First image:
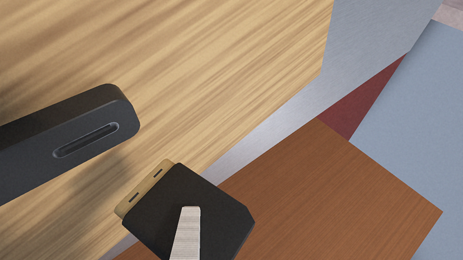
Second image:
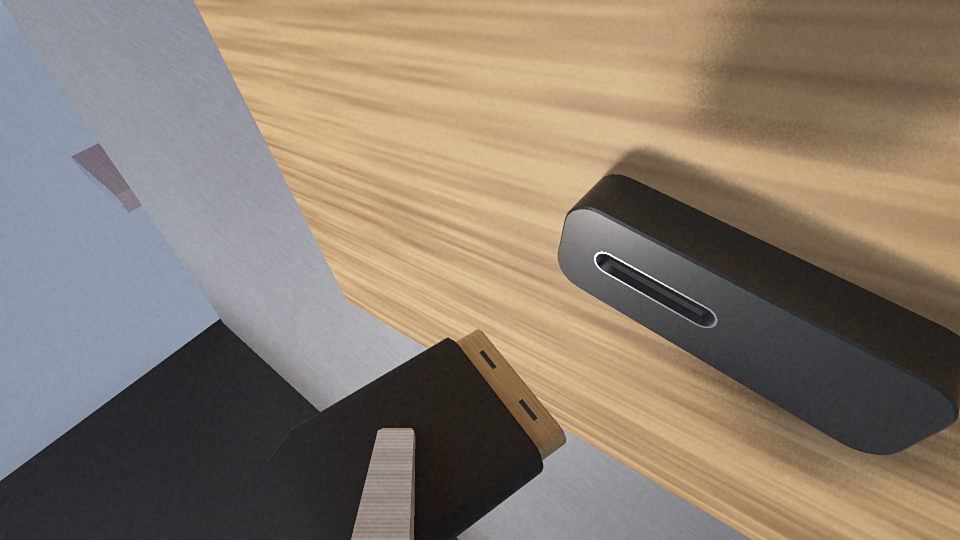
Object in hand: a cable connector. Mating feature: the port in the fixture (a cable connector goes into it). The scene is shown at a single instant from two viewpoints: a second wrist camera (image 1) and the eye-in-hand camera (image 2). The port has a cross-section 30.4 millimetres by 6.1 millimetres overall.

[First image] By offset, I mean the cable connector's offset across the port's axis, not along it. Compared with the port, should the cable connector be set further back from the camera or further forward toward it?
Further back
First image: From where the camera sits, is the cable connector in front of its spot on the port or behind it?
in front
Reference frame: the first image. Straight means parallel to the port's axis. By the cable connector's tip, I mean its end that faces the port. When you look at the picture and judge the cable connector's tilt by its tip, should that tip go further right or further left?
The tip should go further right.
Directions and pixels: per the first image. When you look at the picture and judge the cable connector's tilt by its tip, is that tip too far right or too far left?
The tip is too far left.
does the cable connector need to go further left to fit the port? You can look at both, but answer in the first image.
yes
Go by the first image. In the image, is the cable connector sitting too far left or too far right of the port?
Right
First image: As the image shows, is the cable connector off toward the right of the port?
Yes
